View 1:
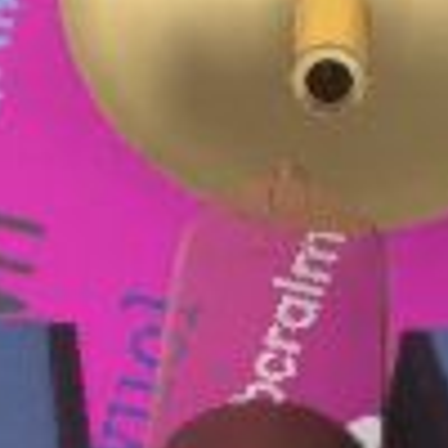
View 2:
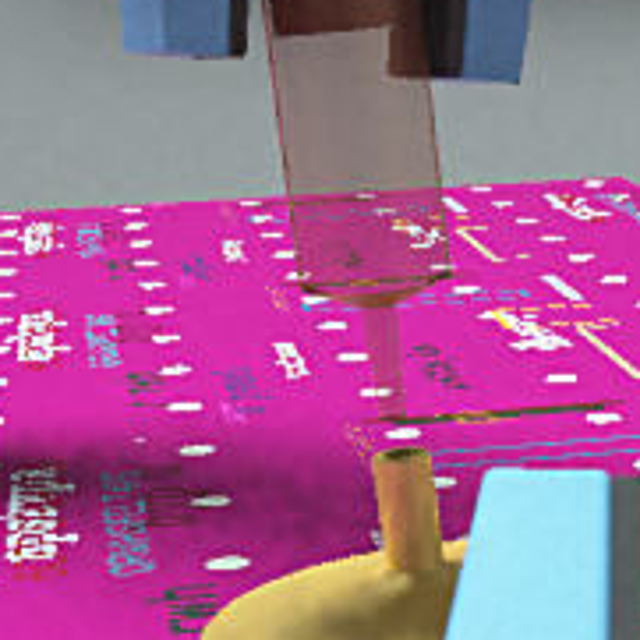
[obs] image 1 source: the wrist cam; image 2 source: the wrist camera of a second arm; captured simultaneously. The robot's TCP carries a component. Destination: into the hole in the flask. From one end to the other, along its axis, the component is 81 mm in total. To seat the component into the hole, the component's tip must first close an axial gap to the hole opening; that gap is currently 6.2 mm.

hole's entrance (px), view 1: (328, 80)
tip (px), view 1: (289, 177)
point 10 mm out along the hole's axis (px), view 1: (325, 130)
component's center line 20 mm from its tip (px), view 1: (281, 295)
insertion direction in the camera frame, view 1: [0.22, -0.59, 0.78]
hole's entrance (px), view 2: (400, 452)
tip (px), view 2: (393, 417)
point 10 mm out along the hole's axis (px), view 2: (389, 374)
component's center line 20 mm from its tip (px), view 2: (372, 253)
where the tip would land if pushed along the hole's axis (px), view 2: (399, 467)
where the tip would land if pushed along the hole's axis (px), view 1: (292, 146)

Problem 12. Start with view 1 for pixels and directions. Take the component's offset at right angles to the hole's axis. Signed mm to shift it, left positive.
-2.9 mm

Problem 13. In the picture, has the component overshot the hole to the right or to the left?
It has overshot to the left.

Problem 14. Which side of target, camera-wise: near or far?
Far.

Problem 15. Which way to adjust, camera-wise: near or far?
Near.

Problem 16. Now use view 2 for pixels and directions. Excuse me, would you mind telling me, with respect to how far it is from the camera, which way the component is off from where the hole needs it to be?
Too near the camera

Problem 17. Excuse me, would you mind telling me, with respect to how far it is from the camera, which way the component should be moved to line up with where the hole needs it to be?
Farther from the camera
